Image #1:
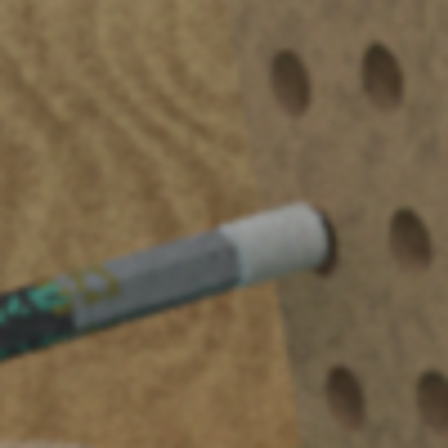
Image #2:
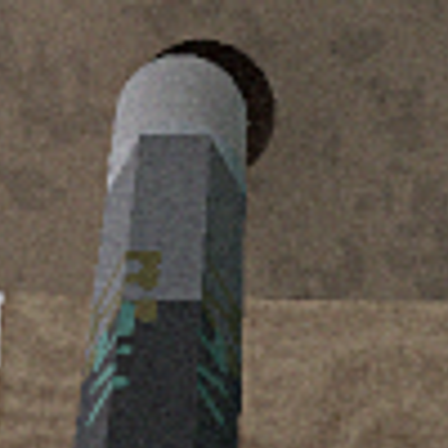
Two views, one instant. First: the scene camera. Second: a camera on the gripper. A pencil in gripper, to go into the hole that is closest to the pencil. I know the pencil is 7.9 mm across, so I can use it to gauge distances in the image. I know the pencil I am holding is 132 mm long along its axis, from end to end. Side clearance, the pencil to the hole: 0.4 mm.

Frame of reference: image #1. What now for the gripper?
Tilt the pencil's back end 3° toward the top of the picture, pivoting on its leading end. Move the pencil 1.3 mm toward the bottom of the picture. Then guide it straight in.
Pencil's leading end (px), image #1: (313, 232)
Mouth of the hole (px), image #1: (318, 242)
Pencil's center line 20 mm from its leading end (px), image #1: (177, 274)
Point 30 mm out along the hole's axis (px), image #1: (109, 294)
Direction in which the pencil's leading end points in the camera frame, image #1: [0.76, -0.26, 0.59]
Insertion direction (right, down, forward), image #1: [0.77, -0.22, 0.60]
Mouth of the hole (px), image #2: (204, 111)
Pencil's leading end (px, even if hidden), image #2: (182, 115)
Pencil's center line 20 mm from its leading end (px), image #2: (172, 240)
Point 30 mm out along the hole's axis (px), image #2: (165, 307)
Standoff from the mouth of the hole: 0.3 mm
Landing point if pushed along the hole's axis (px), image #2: (182, 113)
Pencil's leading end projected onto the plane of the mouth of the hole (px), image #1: (315, 231)
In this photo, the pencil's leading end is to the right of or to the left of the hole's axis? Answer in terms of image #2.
Left
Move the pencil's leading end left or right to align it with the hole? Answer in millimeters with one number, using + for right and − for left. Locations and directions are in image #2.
1.2
